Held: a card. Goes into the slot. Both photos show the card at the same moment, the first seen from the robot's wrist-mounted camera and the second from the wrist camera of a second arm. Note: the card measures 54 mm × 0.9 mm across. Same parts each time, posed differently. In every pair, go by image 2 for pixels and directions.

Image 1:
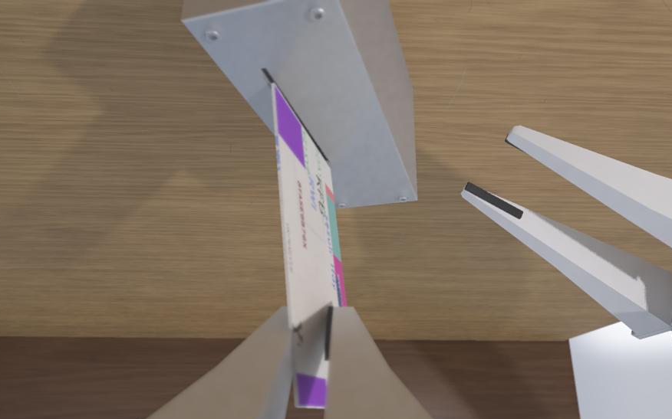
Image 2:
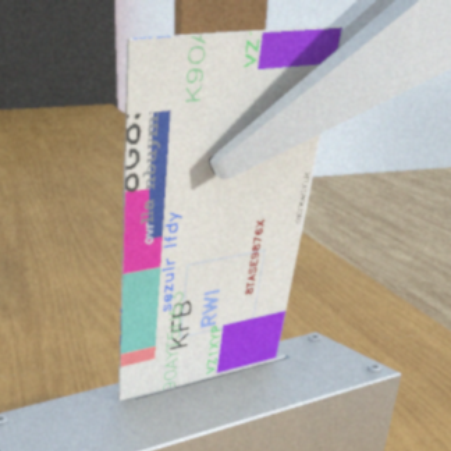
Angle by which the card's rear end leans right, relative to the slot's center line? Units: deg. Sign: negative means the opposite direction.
4
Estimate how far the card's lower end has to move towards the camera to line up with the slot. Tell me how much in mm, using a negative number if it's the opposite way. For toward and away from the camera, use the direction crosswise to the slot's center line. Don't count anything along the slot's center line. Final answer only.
-2.9
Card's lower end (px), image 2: (200, 378)
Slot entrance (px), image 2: (214, 376)

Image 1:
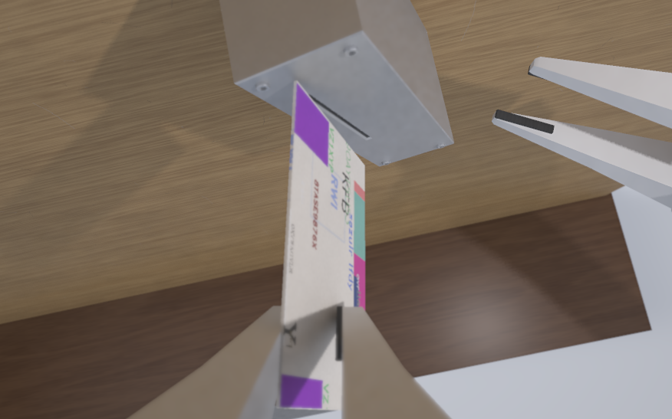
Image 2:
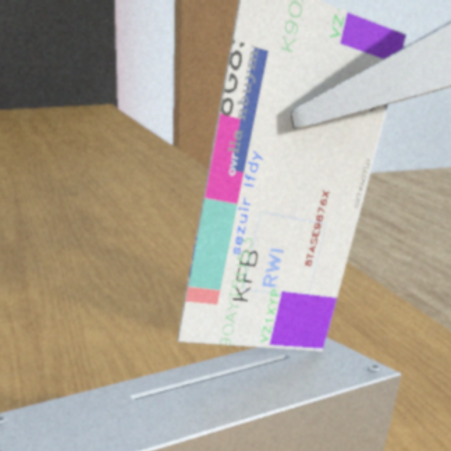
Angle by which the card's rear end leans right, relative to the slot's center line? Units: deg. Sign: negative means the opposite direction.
8
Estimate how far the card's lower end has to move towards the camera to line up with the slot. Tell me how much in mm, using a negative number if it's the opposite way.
6.7
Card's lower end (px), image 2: (254, 346)
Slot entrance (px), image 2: (214, 376)

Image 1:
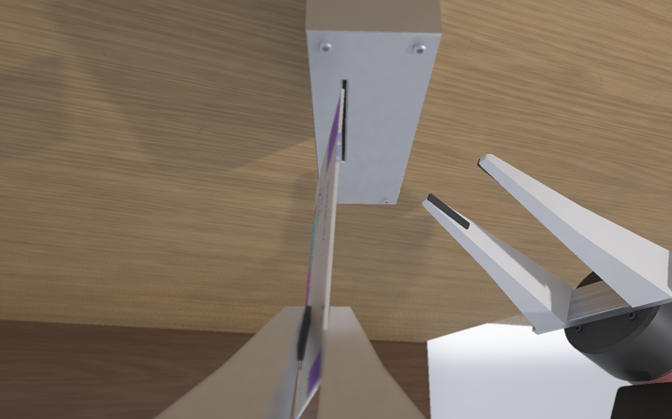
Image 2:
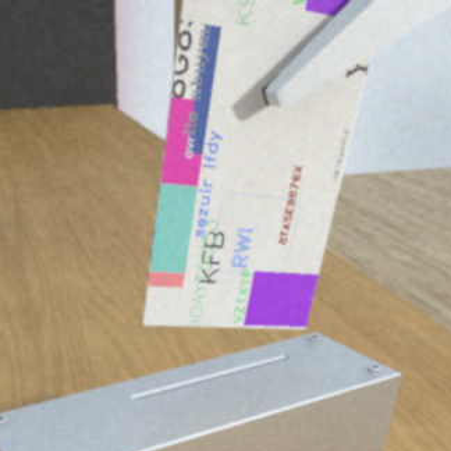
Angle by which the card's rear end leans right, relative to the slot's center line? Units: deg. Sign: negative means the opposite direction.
7
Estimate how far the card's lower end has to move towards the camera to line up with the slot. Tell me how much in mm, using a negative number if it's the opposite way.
8.5
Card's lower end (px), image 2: (226, 327)
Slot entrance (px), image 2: (214, 376)

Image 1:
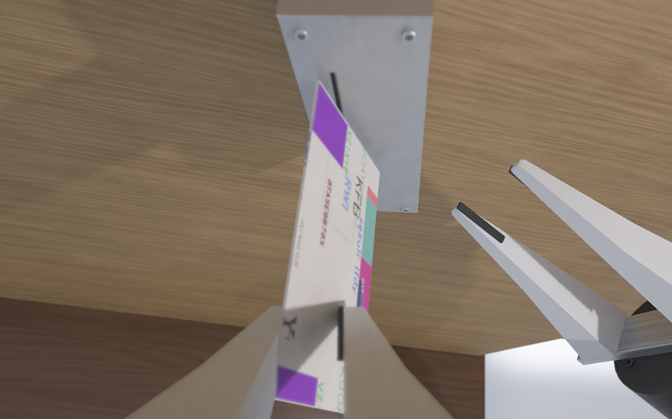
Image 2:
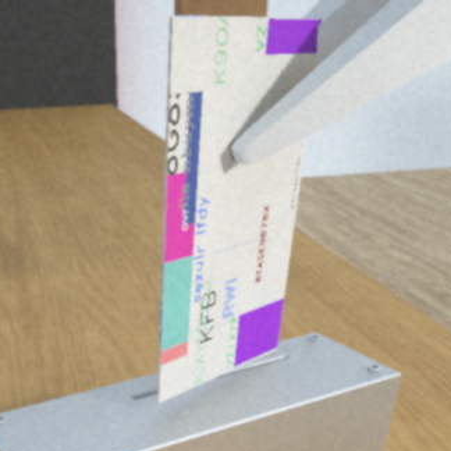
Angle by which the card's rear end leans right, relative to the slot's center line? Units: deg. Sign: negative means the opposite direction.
2
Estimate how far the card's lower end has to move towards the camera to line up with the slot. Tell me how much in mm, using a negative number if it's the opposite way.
-3.0
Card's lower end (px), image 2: (221, 374)
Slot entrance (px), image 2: (214, 376)

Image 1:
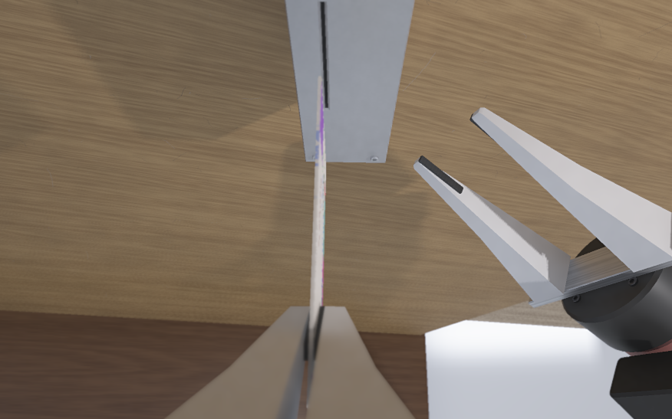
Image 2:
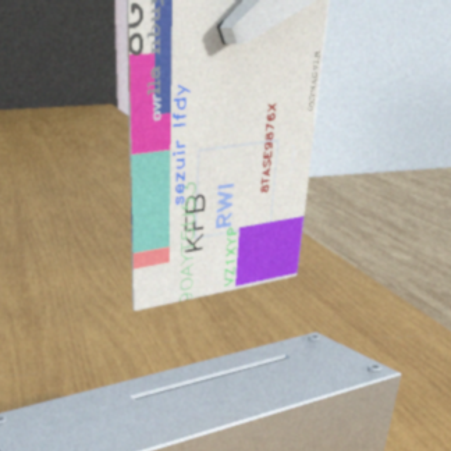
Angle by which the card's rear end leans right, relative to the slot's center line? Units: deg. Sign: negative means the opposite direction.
0
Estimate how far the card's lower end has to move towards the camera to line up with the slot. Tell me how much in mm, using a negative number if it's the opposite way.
0.0
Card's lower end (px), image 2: (218, 292)
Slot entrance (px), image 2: (214, 376)

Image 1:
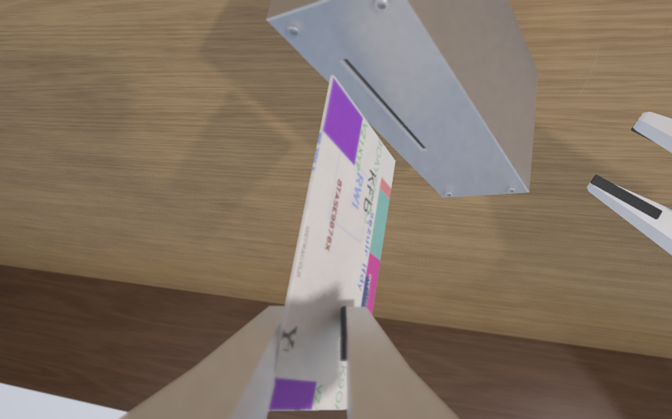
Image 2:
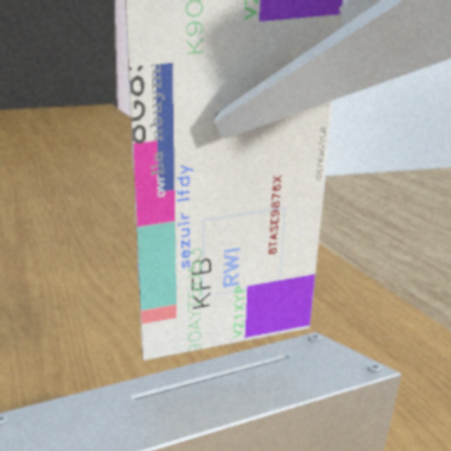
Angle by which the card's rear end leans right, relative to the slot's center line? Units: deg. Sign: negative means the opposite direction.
-2
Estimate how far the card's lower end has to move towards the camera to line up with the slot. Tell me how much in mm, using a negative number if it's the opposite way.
6.0
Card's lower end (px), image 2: (228, 343)
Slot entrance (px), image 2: (214, 376)
